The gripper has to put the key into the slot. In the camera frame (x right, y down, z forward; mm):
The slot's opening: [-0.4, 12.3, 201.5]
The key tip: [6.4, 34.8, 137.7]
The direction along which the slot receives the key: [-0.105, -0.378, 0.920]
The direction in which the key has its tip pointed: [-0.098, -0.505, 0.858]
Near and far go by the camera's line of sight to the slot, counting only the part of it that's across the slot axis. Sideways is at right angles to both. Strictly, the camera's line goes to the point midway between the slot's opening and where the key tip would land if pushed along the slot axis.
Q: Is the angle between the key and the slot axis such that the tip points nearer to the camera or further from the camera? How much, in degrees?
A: Nearer, 8°
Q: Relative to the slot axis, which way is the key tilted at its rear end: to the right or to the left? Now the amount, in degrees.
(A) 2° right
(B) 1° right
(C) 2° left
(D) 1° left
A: C
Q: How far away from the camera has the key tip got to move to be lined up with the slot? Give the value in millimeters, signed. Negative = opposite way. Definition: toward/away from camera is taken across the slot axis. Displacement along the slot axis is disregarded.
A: 3.4
